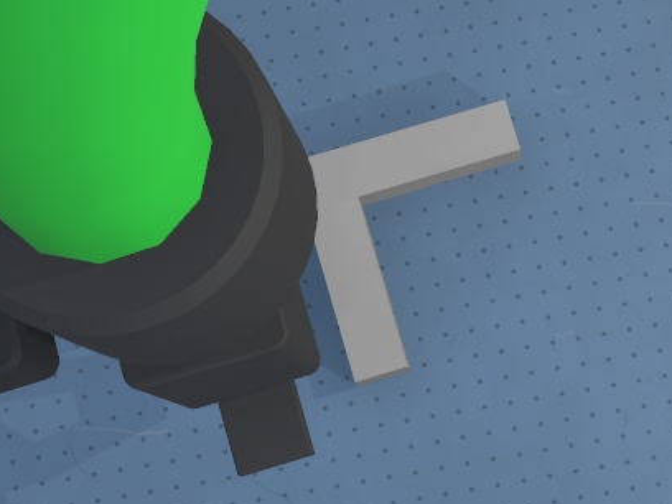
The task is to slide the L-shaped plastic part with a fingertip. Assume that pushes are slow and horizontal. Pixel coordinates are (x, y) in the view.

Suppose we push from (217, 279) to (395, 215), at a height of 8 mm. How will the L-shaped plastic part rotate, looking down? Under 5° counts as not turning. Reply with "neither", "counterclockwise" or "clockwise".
neither
